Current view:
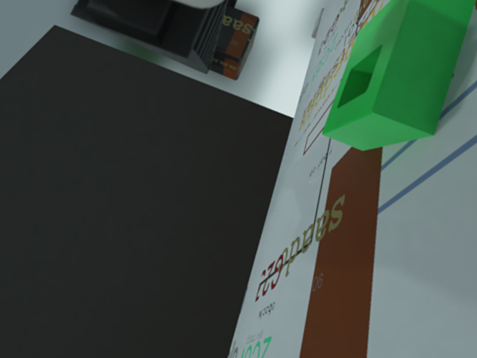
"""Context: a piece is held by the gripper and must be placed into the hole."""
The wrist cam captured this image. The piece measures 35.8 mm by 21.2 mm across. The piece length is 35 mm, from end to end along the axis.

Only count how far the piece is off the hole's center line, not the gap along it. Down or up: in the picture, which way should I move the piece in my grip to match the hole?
up

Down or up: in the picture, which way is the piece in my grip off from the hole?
down
